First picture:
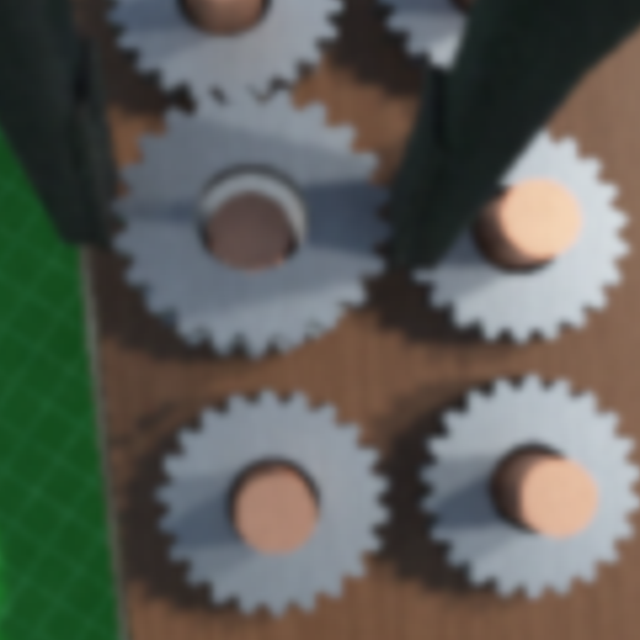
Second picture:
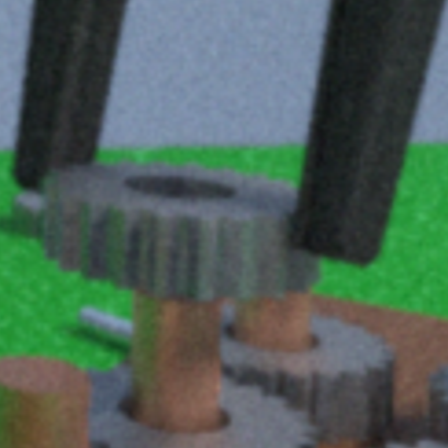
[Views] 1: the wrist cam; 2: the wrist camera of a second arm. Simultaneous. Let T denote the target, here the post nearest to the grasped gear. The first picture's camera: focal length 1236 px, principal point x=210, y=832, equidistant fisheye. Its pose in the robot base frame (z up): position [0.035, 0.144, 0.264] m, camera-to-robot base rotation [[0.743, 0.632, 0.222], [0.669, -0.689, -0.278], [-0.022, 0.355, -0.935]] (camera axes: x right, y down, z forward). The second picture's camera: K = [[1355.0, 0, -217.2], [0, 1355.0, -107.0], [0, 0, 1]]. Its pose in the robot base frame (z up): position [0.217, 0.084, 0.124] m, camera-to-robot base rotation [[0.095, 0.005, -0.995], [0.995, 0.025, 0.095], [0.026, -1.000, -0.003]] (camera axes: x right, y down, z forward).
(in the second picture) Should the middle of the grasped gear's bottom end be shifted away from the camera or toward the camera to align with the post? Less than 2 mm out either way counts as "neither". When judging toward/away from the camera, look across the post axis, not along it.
neither
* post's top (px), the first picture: x=250, y=229
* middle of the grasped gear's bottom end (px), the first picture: x=250, y=226
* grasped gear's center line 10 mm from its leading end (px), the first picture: x=251, y=217
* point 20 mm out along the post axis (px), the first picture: x=251, y=212
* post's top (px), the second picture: x=176, y=290
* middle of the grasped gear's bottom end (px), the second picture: x=177, y=261
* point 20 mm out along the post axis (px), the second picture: x=180, y=158
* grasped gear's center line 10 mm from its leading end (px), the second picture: x=179, y=194
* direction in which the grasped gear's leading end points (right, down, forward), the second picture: [-0.03, 1.00, 0.00]
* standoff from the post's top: 4 mm
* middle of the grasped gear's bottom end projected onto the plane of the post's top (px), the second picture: x=176, y=290
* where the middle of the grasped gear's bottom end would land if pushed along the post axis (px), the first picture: x=250, y=229
